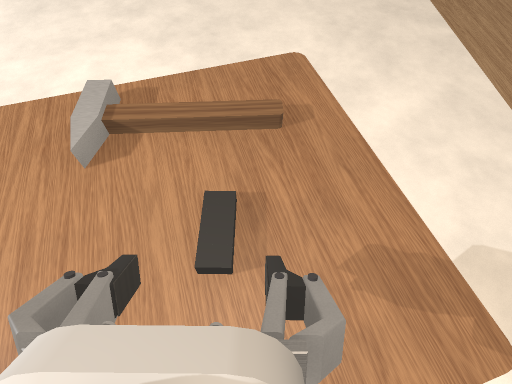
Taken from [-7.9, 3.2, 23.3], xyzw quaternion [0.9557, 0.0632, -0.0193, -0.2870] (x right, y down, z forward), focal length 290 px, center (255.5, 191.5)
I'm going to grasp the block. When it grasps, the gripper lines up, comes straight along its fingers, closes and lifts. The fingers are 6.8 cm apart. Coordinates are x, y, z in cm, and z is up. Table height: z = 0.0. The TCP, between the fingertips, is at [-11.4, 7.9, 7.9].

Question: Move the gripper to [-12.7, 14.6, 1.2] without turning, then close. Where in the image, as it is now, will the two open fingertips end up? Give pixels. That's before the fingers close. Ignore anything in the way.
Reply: [178, 217] and [257, 217]

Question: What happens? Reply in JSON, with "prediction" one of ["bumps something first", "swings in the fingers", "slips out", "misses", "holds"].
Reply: {"prediction": "holds"}

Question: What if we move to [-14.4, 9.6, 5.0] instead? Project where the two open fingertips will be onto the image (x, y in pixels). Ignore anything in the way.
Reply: [120, 253] and [223, 254]

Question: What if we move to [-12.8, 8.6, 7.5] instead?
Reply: [122, 256] and [241, 257]

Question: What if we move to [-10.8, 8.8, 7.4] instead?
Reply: [158, 258] and [277, 259]

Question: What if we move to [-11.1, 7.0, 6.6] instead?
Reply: [146, 293] and [268, 294]
